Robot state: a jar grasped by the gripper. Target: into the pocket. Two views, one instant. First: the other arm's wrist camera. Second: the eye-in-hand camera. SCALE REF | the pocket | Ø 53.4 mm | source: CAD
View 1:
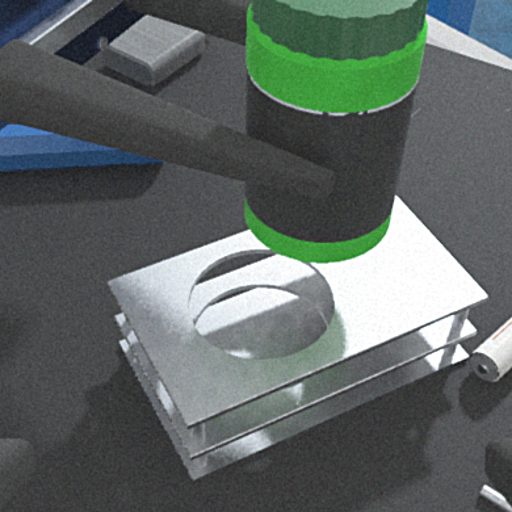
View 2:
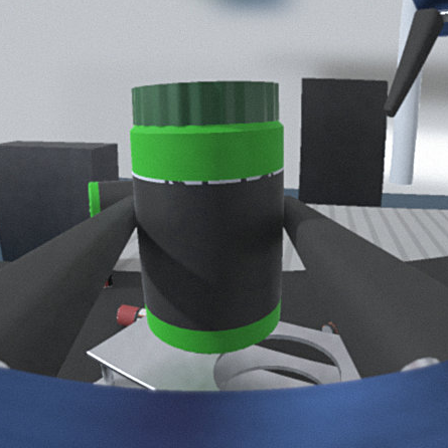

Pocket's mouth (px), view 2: (277, 370)

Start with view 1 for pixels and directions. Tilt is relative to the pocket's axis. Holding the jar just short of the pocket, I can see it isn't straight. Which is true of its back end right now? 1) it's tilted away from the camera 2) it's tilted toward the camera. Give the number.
1
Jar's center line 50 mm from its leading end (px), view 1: (329, 93)
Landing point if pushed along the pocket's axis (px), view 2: (213, 362)
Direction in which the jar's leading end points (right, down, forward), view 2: [0.03, 0.99, 0.15]
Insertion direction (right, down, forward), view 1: [-0.01, 0.61, 0.79]
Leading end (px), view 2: (213, 316)
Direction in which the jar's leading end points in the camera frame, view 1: [-0.03, 0.63, 0.78]
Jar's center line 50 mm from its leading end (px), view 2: (209, 196)
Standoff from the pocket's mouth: 24.2 mm
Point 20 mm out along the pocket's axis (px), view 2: (282, 333)

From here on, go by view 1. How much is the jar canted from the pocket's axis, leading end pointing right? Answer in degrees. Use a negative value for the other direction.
-1

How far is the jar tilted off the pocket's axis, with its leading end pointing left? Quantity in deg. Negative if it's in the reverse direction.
1
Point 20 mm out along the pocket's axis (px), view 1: (262, 263)
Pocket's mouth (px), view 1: (261, 301)

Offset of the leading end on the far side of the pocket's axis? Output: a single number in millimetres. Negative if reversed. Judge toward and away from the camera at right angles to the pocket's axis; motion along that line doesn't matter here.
20.3
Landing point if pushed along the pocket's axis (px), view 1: (313, 263)
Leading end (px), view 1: (317, 216)

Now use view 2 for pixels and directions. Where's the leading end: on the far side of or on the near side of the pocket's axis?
Far side

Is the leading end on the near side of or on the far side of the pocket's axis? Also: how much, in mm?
Far side, 3.8 mm

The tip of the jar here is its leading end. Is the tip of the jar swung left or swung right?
It's swung right.
